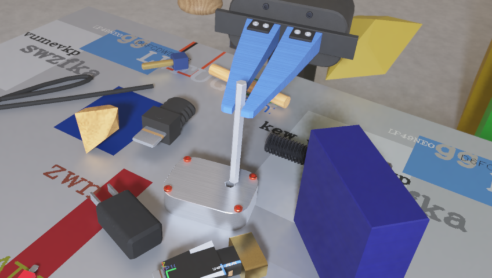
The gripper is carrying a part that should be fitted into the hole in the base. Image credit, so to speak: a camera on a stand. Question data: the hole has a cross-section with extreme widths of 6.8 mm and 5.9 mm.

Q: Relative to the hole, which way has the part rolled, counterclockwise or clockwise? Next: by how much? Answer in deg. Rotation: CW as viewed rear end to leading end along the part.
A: Can't tell exactly from this view: somewhere between 32° clockwise and 3° counterclockwise. I'd look again from closer, or from another side.
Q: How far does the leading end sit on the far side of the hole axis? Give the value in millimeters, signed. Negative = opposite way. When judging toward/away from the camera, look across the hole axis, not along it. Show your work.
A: Leading end at [233, 180], hole at [230, 183]
Gap along the axis ≈ 0.6 mm
Pushed straight in, it lands at [233, 181]
Its miss has a component of 2.6 px to the far side
Scale that way ≈ 1.02 px/mm
Offset = 2.6 / 1.02 = 2.5 mm
Answer: +2.5
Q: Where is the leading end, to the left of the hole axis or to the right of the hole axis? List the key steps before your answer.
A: Leading end at [233, 180], hole at [230, 183]
Gap along the axis ≈ 0.6 mm
Pushed straight in, it lands at [233, 181]
Its miss has a component of 3.4 px right
Scale that way ≈ 1.49 px/mm
Offset = 3.4 / 1.49 = 2.3 mm
Answer: right
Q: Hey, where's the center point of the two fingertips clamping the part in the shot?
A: [236, 112]
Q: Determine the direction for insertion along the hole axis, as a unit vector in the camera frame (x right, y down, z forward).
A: [-0.07, 0.79, 0.61]
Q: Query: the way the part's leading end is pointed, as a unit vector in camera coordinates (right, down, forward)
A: [-0.07, 0.79, 0.60]
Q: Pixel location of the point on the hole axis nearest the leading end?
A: [230, 183]
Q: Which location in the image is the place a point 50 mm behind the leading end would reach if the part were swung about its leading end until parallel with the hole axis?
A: [238, 120]
